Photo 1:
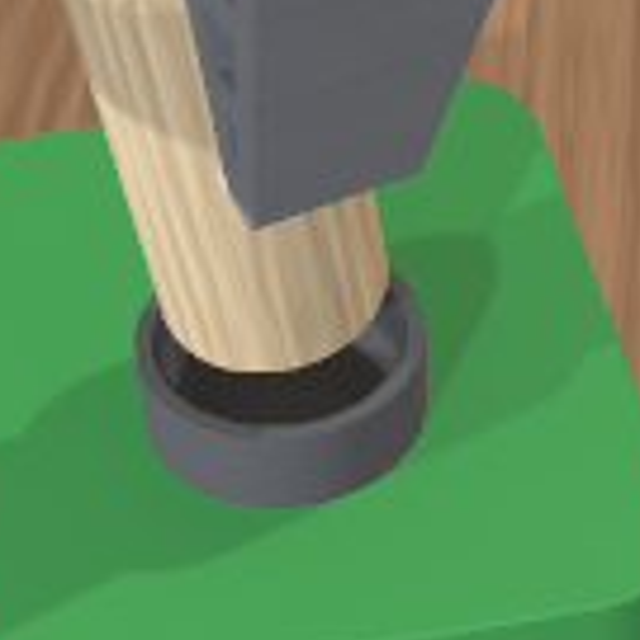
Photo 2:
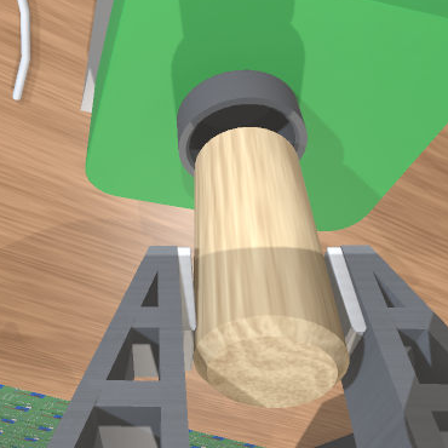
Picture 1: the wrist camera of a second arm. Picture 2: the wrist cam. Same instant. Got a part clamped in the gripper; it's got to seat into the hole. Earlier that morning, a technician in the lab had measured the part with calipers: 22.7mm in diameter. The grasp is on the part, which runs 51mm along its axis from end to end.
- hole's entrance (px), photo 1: (279, 334)
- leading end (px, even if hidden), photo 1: (276, 294)
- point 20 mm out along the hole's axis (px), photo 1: (266, 183)
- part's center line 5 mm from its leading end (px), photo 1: (268, 262)
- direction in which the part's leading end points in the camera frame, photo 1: [0.13, 0.55, 0.83]
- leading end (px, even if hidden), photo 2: (245, 164)
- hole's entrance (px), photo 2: (241, 147)
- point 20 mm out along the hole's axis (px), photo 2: (253, 214)
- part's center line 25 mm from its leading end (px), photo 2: (255, 244)
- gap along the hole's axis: 5.4 mm
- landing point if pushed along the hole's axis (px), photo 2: (242, 147)
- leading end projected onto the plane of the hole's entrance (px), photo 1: (280, 332)
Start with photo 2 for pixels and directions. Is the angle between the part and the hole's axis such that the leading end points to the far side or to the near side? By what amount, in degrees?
9 degrees to the far side
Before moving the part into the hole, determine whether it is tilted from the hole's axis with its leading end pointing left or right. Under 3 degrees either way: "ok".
ok
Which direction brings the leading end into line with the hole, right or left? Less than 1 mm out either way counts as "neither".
neither
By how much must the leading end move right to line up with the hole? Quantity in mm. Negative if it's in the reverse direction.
-0.1
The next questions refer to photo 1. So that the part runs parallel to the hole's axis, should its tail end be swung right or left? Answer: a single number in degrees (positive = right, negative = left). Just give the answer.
6
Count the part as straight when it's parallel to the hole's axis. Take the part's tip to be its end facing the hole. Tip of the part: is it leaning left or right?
Right.
